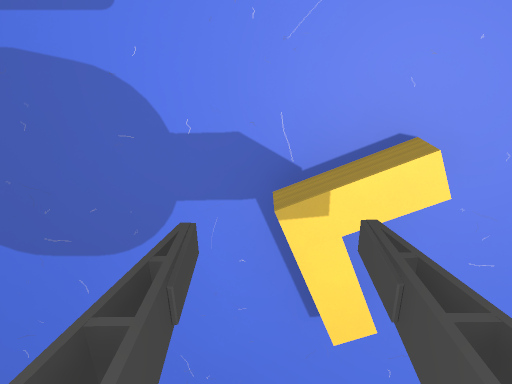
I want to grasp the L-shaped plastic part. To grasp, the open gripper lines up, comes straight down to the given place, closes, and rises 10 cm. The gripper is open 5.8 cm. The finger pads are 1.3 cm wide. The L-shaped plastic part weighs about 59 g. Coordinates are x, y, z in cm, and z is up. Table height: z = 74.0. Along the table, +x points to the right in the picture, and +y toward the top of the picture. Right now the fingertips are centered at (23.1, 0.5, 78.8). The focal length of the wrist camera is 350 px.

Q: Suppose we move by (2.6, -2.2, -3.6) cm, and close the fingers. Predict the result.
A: It's held firmly, and lifts cleanly.

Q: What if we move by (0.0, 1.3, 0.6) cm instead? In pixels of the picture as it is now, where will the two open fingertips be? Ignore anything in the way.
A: (192, 213) and (367, 210)

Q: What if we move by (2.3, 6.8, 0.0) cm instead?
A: (263, 33) and (468, 27)

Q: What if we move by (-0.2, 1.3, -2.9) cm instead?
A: (201, 177) and (338, 174)

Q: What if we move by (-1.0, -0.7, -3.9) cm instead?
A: (190, 209) and (313, 207)

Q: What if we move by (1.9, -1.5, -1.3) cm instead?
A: (251, 254) and (393, 251)

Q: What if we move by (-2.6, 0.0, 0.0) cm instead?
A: (125, 237) and (285, 235)
